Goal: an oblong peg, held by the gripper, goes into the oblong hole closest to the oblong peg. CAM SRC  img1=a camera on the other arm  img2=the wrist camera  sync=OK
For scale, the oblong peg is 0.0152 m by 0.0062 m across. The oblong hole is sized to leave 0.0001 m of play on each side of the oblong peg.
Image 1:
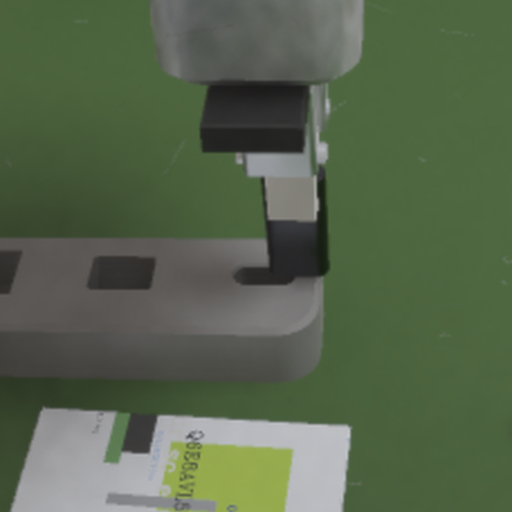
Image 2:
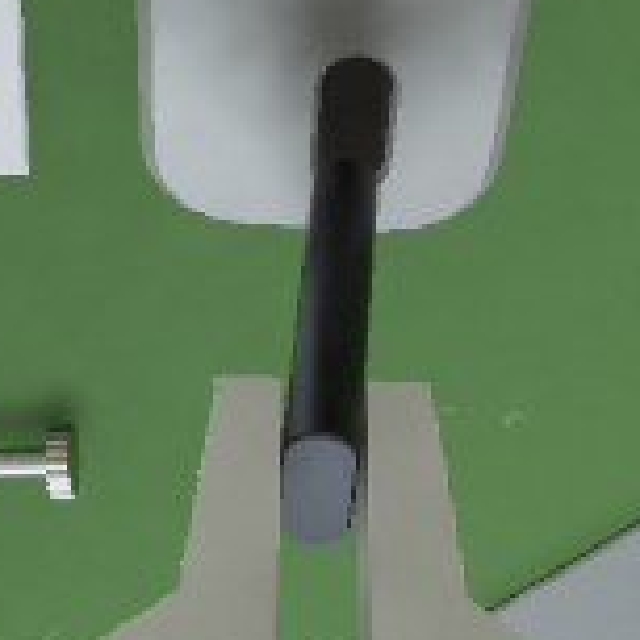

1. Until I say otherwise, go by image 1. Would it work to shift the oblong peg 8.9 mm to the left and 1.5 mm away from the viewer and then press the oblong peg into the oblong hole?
No. Tilt the oblong peg's rear end 4 degrees away from the viewer, pivoting on its tip. Then make that move, and slide it straight in.

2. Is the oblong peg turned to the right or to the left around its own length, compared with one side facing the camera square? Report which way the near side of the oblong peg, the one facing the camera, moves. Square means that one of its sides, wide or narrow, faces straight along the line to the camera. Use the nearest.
Left
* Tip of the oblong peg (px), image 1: x=299, y=268
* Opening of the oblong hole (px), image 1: x=264, y=274
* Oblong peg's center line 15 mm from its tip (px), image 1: x=296, y=226
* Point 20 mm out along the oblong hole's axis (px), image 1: x=259, y=214
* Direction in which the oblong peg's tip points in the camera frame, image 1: [0.06, 0.62, 0.78]
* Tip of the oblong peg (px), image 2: x=342, y=216
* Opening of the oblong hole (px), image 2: x=353, y=126
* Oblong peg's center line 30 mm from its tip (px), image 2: x=319, y=464
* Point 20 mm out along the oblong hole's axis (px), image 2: x=357, y=279
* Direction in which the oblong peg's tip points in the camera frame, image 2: [0.08, -0.80, 0.59]
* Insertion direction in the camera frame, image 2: [0.01, -0.81, 0.59]
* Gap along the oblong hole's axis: 2.6 mm
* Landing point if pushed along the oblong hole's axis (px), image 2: x=342, y=198
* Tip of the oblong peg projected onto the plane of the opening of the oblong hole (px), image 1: x=299, y=276

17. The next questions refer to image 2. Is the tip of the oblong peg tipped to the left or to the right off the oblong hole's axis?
Right

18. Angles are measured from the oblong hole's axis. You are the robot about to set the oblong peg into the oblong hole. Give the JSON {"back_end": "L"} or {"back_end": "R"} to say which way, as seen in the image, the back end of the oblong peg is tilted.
{"back_end": "L"}

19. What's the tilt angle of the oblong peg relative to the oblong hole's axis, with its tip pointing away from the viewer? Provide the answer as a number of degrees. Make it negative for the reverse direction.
0
